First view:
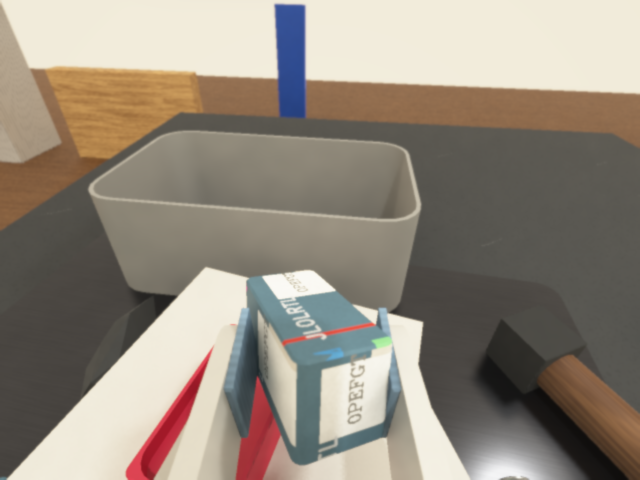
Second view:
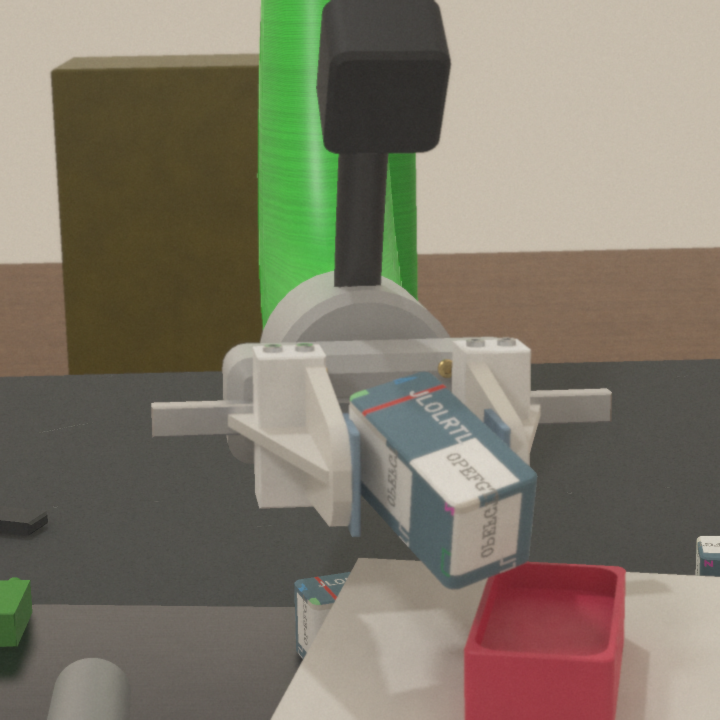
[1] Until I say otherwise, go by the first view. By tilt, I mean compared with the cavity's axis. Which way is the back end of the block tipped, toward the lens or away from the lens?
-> Away from the lens

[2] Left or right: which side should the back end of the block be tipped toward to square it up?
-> Left

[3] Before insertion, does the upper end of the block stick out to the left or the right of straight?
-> right

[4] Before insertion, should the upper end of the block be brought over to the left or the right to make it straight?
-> left

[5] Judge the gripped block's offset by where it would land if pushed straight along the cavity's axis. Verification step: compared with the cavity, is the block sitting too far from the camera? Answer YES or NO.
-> NO

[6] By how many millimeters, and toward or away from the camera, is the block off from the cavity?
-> 13 mm toward the camera.

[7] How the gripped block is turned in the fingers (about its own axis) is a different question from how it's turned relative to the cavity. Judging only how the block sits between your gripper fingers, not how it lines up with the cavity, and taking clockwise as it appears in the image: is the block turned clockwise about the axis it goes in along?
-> No

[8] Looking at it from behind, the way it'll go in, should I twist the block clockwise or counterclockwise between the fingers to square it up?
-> clockwise

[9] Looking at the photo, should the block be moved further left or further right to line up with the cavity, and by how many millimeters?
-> Further left, 22 mm

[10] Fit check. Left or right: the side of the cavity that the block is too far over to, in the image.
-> Right

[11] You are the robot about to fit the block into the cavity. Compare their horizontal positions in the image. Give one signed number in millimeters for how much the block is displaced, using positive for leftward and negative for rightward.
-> -22 mm

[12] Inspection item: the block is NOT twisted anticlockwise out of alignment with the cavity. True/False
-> False

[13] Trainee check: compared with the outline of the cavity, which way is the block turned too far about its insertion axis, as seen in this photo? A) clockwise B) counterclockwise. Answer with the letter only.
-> B
